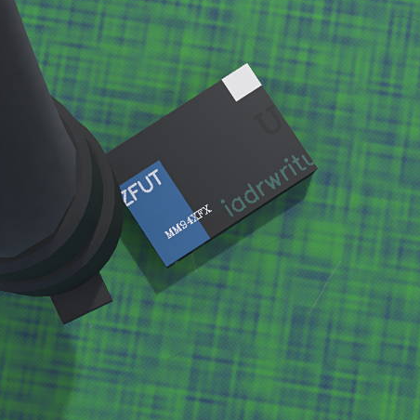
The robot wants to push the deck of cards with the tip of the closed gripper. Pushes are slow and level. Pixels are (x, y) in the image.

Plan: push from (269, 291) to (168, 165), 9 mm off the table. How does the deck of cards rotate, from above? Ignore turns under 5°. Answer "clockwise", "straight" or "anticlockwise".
clockwise

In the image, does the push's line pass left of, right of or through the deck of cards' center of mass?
Left of it

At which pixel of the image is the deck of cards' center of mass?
(206, 167)
